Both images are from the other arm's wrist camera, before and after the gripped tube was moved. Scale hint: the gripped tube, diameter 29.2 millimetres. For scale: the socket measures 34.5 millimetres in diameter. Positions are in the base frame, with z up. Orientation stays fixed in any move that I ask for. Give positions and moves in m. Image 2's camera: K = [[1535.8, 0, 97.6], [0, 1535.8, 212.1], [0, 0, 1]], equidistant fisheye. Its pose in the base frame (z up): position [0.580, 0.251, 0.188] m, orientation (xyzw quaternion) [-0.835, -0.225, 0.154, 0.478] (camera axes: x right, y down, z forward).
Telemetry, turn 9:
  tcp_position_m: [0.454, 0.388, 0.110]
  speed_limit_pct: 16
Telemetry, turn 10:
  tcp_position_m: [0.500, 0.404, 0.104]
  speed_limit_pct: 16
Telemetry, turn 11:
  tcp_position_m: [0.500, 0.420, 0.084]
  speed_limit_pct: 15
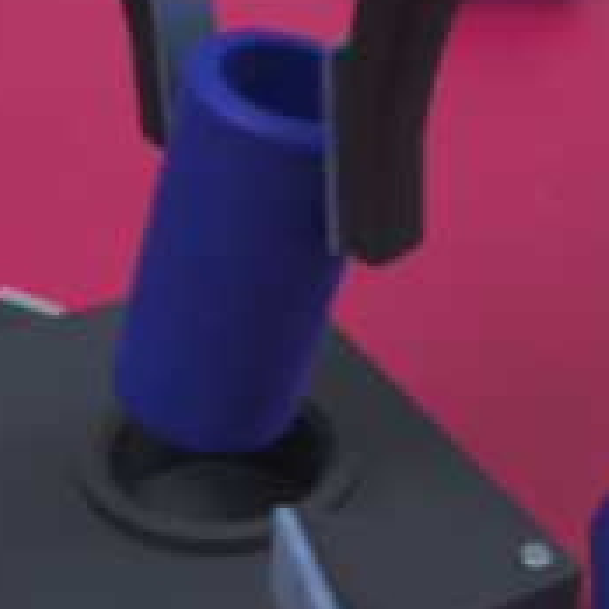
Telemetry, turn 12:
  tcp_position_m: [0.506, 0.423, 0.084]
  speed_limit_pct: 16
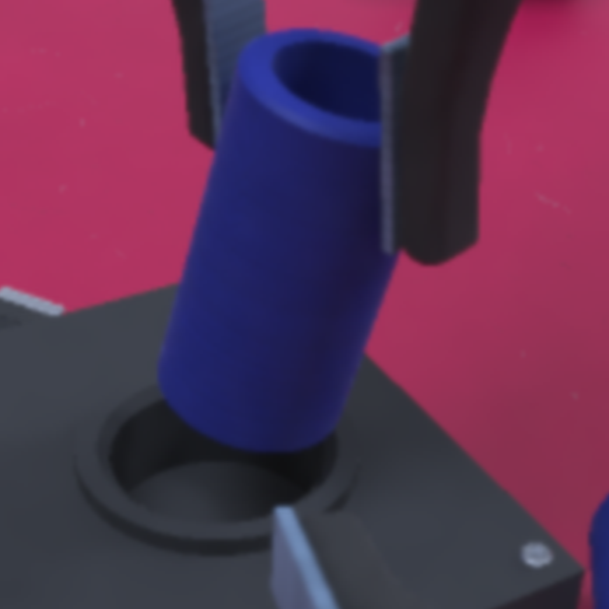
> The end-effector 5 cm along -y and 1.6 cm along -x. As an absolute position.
[0.490, 0.373, 0.084]
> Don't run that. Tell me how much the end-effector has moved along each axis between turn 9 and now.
[0.052, 0.035, -0.026]
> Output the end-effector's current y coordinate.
0.423
